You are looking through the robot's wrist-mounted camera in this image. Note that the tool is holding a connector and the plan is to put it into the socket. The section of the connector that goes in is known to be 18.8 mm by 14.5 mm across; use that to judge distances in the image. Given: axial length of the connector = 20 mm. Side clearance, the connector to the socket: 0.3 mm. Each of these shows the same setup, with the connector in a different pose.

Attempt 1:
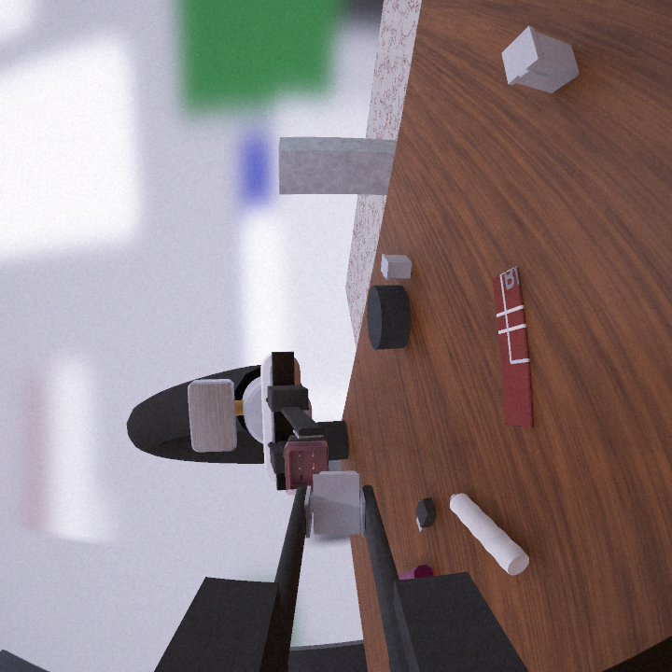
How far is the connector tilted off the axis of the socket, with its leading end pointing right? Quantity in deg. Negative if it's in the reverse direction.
4
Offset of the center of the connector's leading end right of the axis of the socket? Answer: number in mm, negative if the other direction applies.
13.8
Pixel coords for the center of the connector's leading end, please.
[338, 495]

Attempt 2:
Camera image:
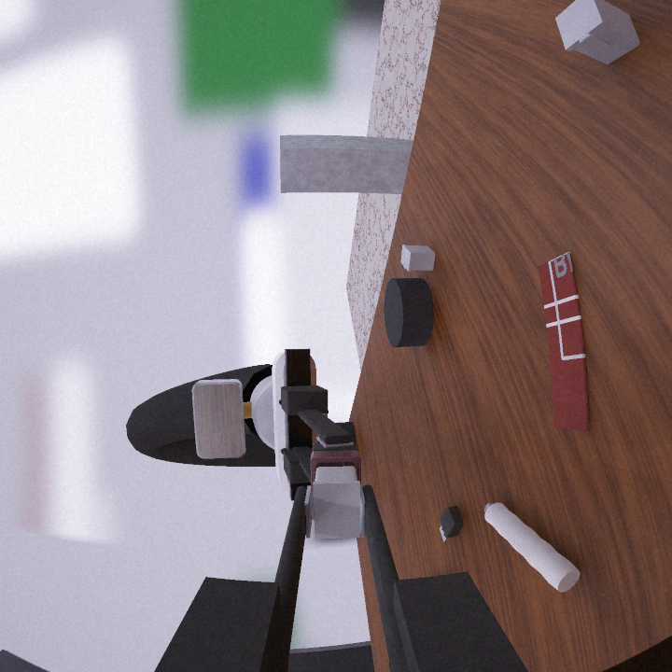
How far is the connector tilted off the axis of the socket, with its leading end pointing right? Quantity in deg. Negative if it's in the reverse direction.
0
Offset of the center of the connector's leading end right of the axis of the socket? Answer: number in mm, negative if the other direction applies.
0.0
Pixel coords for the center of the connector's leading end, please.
[336, 489]

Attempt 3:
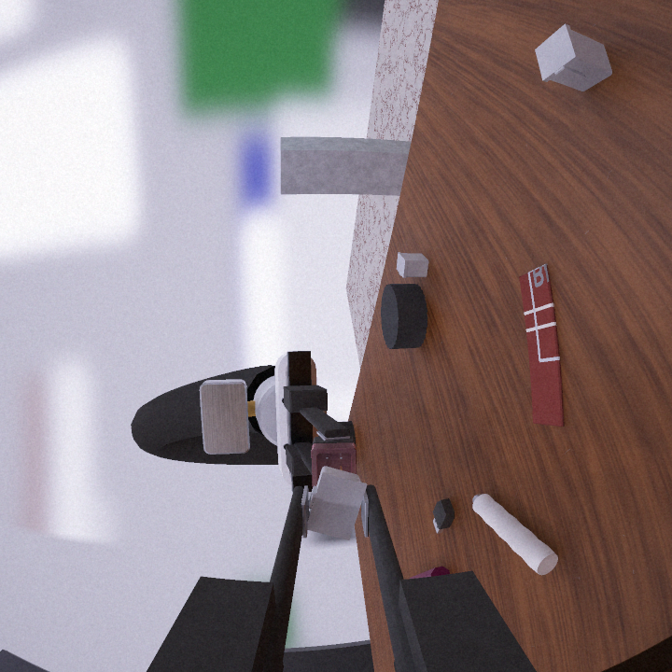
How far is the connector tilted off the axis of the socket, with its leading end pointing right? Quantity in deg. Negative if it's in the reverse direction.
-1
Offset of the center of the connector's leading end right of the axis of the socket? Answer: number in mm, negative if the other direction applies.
-0.1
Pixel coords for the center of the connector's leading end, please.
[334, 493]

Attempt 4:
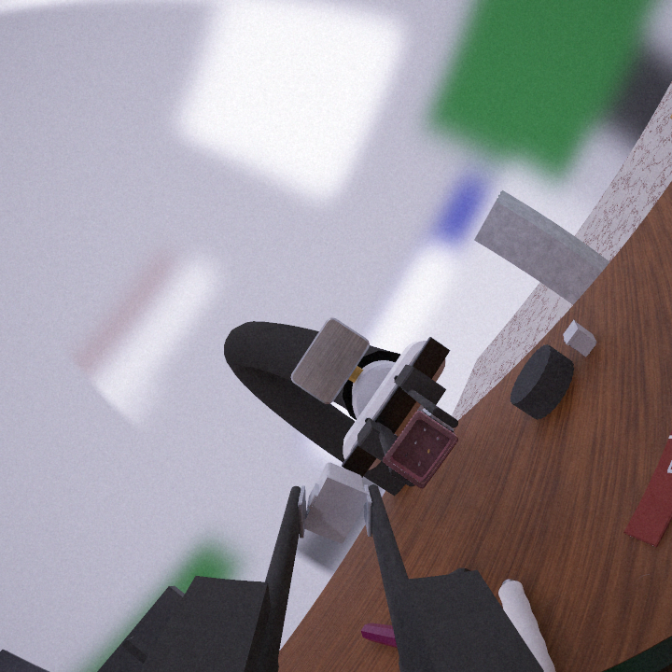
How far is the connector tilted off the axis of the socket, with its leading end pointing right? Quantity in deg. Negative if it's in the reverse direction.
-15
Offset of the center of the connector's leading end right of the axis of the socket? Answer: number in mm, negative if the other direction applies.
-31.4
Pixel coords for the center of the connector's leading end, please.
[334, 489]

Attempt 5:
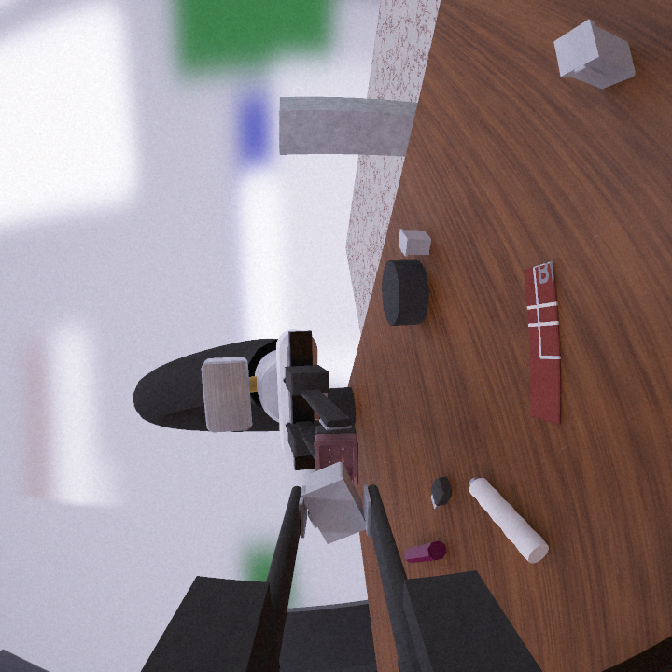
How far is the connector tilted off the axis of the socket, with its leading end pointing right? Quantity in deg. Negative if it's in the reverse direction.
0
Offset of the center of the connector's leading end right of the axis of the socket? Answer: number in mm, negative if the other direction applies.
-1.1
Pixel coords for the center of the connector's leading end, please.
[334, 488]

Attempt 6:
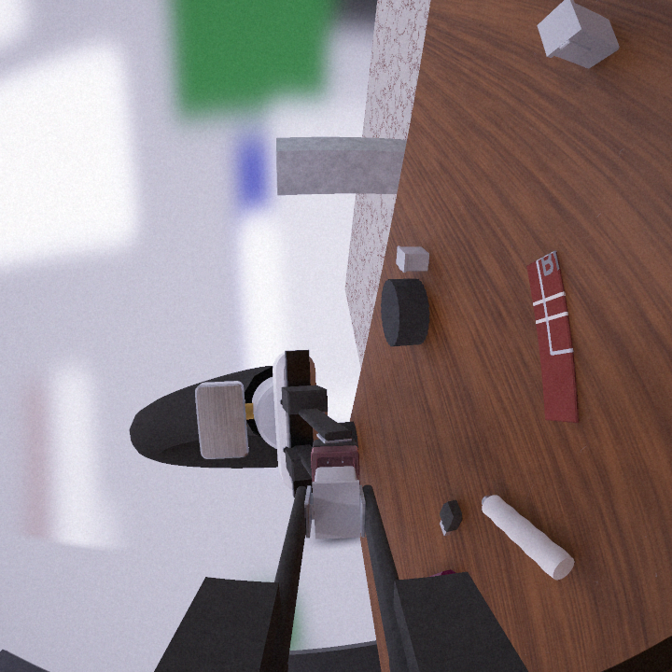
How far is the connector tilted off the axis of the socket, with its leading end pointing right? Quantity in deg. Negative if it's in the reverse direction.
0
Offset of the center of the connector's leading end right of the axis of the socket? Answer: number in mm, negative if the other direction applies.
0.0
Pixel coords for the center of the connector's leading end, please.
[336, 489]

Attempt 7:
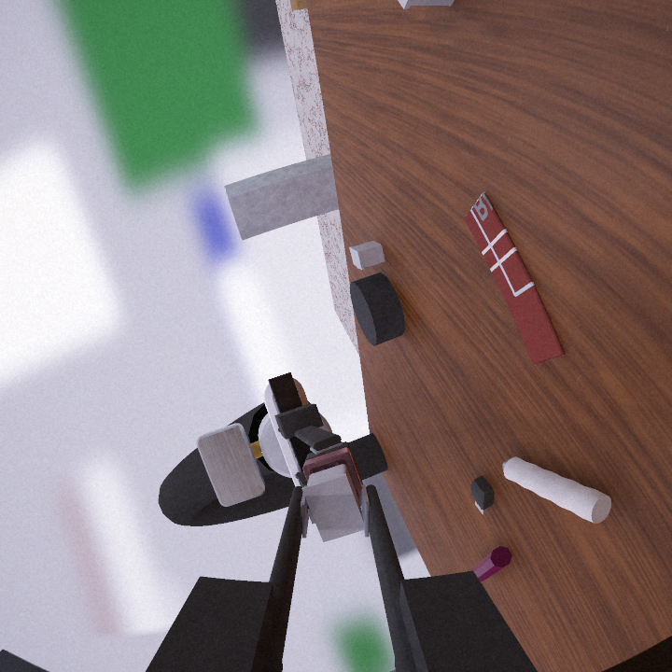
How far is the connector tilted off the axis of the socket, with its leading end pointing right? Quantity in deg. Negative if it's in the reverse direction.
0
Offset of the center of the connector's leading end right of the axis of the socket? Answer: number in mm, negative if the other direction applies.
0.1
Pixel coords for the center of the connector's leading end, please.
[335, 491]

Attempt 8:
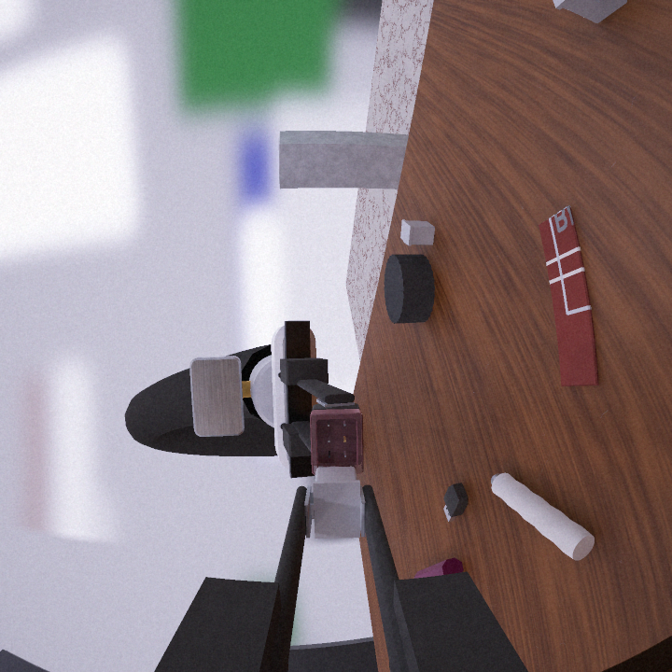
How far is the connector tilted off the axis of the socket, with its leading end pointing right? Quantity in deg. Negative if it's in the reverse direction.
0
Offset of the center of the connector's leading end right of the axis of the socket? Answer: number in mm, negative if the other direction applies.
-1.0
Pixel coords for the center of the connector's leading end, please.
[336, 489]
